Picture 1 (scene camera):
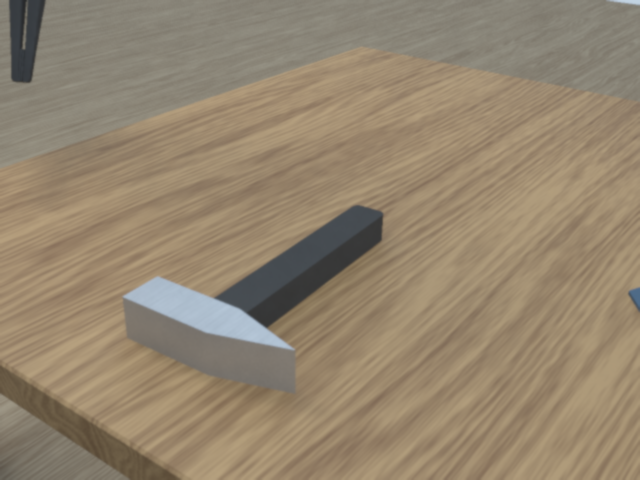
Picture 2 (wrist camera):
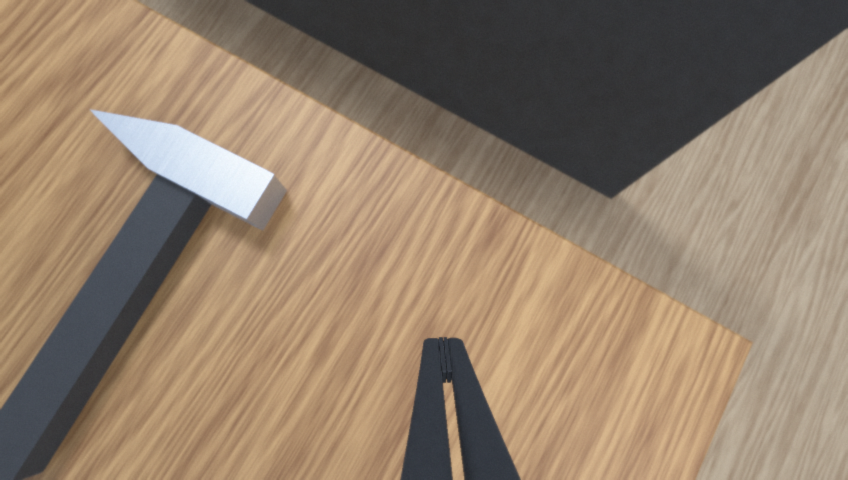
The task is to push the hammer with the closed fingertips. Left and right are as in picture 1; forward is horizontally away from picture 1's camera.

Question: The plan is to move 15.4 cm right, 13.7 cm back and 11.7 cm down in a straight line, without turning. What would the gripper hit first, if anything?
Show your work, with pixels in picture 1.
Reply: Path of the gripper's tip: [21, 82] to [228, 337]
Height above the table: 13.7 cm to 2.0 cm
After 21.2 cm, a finger hits the hammer at [206, 306].
Answer: The hammer
